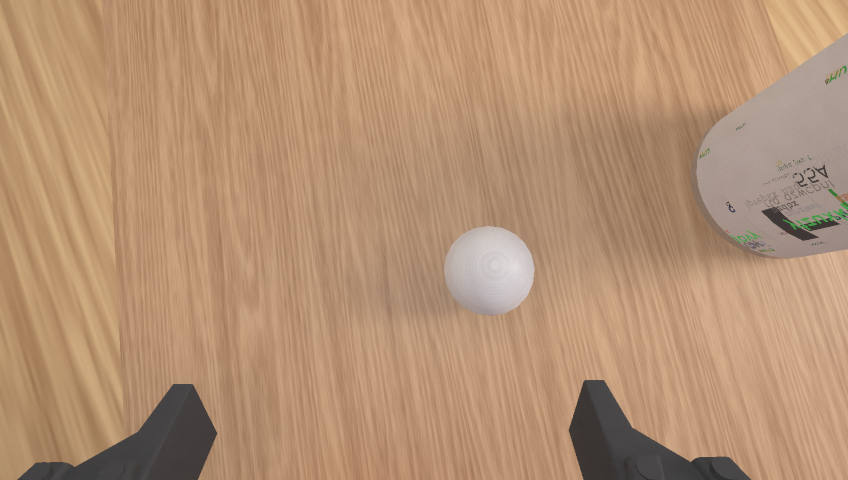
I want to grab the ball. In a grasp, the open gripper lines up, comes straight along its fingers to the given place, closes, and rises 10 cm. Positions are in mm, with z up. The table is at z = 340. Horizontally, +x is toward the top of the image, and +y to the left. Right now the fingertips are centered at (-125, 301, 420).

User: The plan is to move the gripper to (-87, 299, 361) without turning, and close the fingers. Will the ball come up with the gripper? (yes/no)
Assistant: no

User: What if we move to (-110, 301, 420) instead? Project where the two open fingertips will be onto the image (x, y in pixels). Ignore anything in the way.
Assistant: (210, 352) and (572, 348)

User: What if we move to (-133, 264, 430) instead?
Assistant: (336, 458) and (750, 454)

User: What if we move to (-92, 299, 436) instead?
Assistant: (189, 279) and (596, 274)

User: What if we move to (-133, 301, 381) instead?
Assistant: (259, 413) and (539, 410)

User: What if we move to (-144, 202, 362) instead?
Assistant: (531, 433) and (785, 431)

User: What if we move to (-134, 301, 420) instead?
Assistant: (202, 447) and (577, 444)

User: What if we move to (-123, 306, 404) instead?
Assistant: (216, 392) and (539, 389)
